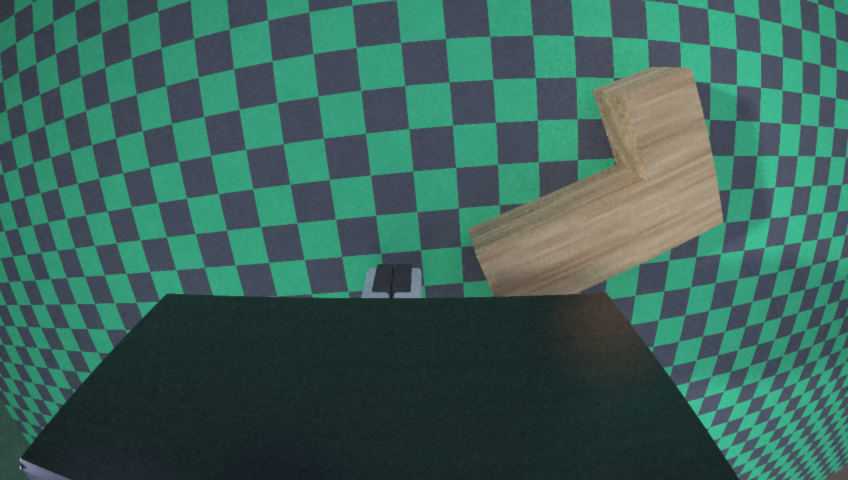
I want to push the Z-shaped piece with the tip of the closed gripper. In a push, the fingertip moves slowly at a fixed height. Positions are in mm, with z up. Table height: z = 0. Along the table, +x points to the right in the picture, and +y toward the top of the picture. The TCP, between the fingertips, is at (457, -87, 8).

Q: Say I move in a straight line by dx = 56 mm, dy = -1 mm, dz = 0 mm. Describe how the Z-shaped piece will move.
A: It slides, and turns counterclockwise by about 15° (seen from above).
